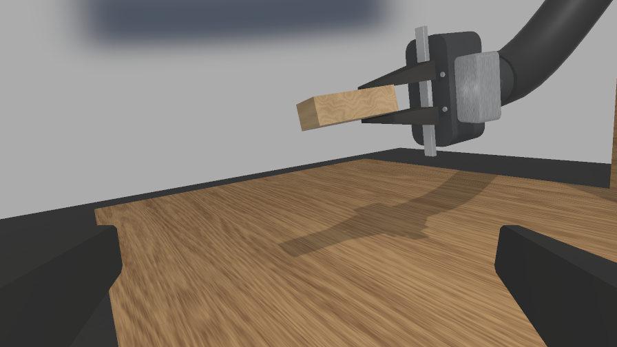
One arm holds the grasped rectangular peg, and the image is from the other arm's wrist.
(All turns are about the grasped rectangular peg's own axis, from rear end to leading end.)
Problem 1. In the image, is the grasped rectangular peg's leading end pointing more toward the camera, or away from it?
Toward
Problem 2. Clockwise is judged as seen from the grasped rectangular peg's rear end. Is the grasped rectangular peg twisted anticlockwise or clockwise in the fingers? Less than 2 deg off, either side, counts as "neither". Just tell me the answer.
Clockwise
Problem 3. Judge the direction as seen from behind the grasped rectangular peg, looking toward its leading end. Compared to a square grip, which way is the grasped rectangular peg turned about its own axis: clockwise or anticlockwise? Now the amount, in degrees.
Clockwise, 9 deg
